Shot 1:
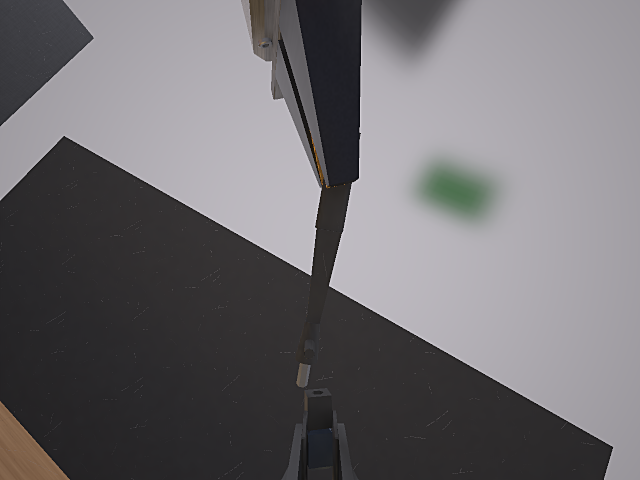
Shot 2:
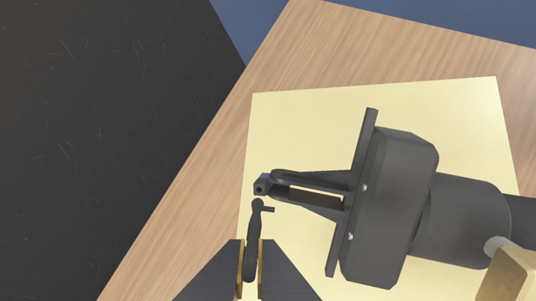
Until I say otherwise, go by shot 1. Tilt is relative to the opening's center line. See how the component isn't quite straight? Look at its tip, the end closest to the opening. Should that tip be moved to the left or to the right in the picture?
Right
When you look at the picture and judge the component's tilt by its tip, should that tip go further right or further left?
The tip should go further right.
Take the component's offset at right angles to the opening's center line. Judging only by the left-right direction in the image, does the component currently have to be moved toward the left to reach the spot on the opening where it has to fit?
No
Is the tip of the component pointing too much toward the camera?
No
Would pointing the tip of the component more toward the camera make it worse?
No
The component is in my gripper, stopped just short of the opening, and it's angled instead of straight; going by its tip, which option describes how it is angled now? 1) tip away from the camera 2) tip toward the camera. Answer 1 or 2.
1
